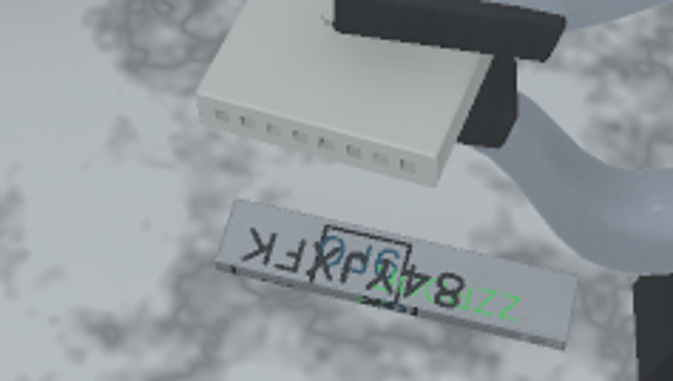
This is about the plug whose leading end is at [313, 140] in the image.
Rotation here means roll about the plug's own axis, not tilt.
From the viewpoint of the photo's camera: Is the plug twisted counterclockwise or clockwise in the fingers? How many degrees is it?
Counterclockwise, 14 degrees
